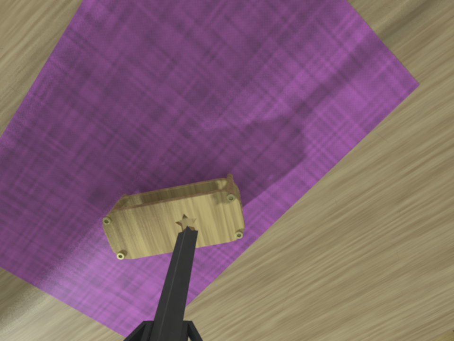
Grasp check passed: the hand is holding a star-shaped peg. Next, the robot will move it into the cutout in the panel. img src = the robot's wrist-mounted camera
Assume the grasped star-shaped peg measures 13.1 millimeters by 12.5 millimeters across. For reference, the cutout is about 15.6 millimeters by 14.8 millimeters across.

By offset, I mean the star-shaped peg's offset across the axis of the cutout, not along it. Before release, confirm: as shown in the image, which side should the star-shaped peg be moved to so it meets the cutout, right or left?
Left
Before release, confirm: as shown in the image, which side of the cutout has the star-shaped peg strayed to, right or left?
Right
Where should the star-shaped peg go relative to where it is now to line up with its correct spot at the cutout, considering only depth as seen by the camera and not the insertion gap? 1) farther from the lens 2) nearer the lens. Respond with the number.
1
